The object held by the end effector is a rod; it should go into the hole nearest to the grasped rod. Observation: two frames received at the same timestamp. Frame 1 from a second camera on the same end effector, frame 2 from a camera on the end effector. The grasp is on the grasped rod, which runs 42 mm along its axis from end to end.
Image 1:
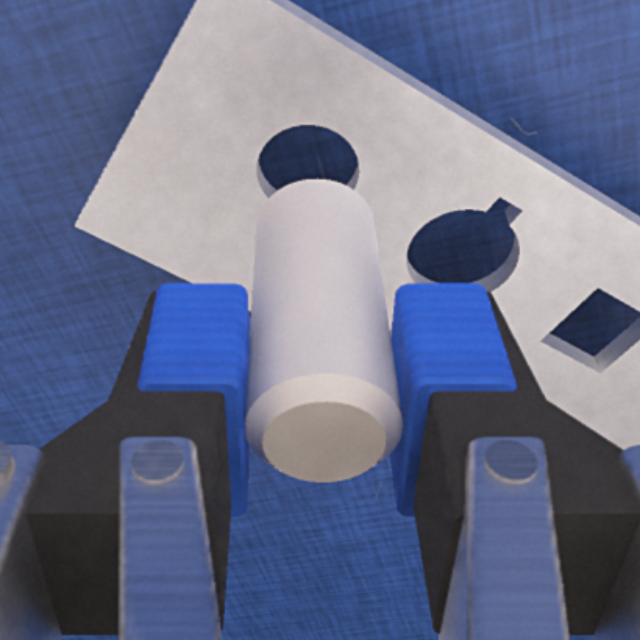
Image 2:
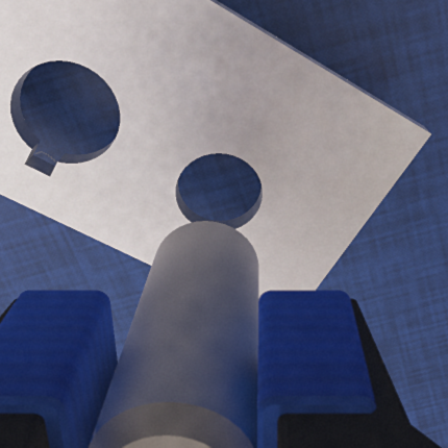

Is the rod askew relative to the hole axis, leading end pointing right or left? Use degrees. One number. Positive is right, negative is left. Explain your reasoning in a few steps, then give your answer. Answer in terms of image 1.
Leading end at (314, 221)
30 mm back along its center line: (320, 365)
If it were straight, that would be at (313, 360)
The difference has a component of 7.9 px right
At about 8.39 px/mm, that's 7.9 / 8.39 = 0.9 mm
Its rear end leans asin(0.9 / 30) = 2° that way, so its leading end points left
Final answer: -2
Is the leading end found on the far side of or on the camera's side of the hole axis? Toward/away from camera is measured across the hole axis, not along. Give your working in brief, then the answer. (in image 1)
Image 1: leading end at (314, 221), hole at (307, 171)
Image 2: leading end at (207, 261), hole at (219, 193)
Let g be the gap along the axis, d the offset away from image 1's camera, and s the offset to the right in image 1
s ≈ 1.3 mm
In image 1 it looks 7.4 mm out along the axis: 0.5 g + 0.87 d - 0.01 s = 7.4
In image 2 it looks 11.6 mm out along the axis: 0.44 g - 0.89 d + 0.09 s = 11.6
Solving: g = 20.0 mm, d = -3.0 mm
Final answer: camera's side
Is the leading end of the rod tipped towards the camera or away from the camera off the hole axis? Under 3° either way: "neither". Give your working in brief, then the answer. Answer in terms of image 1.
Leading end at (314, 221)
30 mm back along its center line: (320, 365)
If it were straight, that would be at (313, 360)
The difference has a component of 5.6 px away from the camera
At about 6.18 px/mm, that's 5.6 / 6.18 = 0.9 mm
Its rear end leans asin(0.9 / 30) = 2° that way, so its leading end points towards the camera
Final answer: neither
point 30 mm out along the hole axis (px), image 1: (304, 277)
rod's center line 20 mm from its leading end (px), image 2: (194, 339)
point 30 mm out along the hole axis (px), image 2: (211, 280)
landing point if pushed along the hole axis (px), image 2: (213, 207)
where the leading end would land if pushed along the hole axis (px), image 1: (315, 156)
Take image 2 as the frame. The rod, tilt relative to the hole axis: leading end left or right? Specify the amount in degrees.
2° right
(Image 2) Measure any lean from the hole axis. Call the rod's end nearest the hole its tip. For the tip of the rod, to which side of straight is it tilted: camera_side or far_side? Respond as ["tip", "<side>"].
["tip", "far_side"]
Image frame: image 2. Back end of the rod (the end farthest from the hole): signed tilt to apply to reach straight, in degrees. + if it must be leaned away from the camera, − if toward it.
2°
